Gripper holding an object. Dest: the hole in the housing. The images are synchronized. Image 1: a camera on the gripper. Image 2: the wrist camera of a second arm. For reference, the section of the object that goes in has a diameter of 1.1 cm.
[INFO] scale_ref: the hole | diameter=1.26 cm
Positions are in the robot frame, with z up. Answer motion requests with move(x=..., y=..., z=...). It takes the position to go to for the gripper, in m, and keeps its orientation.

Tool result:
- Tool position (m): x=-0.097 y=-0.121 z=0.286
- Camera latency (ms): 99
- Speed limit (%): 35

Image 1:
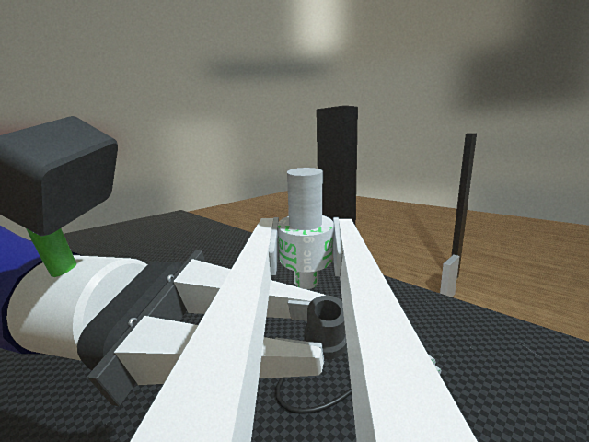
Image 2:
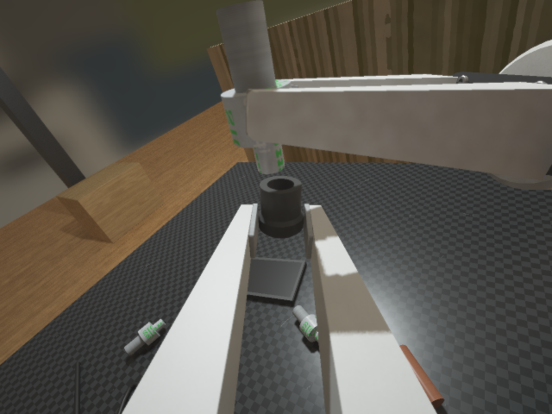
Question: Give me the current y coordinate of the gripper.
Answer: -0.121
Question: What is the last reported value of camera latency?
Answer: 99 ms
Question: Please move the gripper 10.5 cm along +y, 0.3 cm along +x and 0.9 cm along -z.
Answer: move(x=-0.094, y=-0.016, z=0.277)
